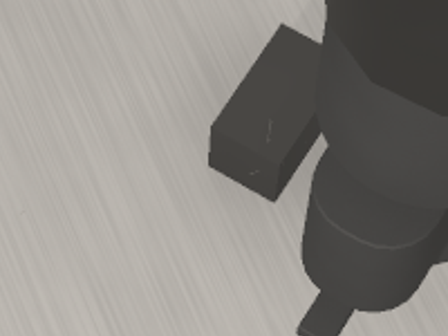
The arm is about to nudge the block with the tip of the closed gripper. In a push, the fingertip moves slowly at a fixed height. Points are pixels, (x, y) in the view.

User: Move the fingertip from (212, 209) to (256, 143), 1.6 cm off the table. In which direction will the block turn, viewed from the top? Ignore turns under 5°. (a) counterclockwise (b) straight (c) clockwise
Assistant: b
